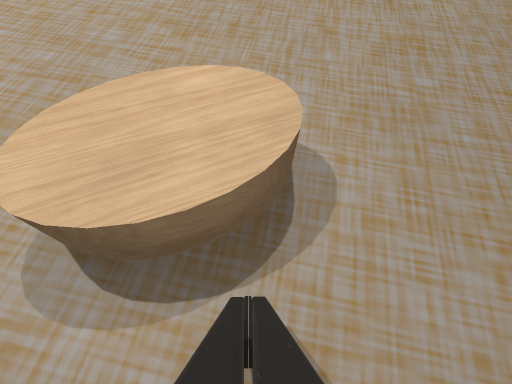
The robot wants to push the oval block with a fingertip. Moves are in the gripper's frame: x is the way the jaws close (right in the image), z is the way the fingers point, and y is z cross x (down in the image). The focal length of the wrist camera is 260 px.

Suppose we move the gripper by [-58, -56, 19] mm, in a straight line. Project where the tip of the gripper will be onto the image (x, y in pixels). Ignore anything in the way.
[112, 166]

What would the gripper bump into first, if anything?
The oval block
